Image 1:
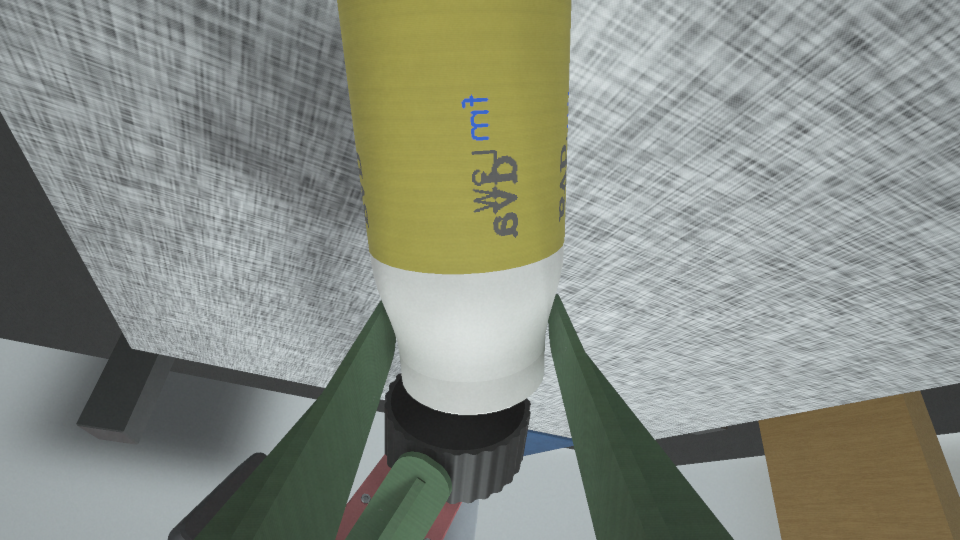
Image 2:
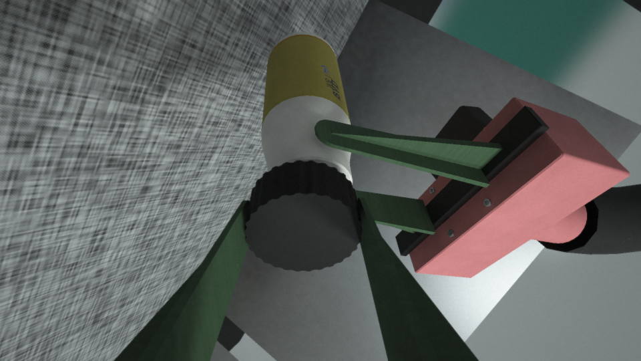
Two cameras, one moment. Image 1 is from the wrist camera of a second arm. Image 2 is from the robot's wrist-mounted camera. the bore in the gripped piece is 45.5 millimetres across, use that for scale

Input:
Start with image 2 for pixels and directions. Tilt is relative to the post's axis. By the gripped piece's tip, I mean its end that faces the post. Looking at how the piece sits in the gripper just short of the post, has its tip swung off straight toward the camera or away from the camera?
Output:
Its tip has swung 8° away from the camera.
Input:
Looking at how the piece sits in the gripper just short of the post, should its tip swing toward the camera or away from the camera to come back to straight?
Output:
Its tip should swing 8° toward the camera.
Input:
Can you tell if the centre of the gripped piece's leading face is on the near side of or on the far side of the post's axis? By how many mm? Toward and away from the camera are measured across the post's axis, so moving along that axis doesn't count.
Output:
near side, 8 mm
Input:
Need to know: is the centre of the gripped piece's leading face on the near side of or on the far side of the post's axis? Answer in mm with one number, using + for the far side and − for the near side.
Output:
-8
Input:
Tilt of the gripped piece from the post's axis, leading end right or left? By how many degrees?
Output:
right, 1°
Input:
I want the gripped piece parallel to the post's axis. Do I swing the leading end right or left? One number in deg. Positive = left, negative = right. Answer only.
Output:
+1
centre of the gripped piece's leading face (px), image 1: [458, 398]
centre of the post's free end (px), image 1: [473, 370]
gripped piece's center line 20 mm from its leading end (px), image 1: [454, 442]
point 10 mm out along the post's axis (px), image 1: [474, 397]
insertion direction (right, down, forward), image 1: [-0.04, -0.93, -0.36]
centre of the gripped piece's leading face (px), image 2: [303, 202]
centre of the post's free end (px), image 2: [310, 189]
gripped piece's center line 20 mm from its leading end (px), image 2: [304, 235]
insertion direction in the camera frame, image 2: [-0.07, -0.74, 0.67]
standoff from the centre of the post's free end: 15 mm
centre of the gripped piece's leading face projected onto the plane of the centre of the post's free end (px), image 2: [302, 179]
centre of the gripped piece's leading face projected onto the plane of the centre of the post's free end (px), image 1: [456, 361]
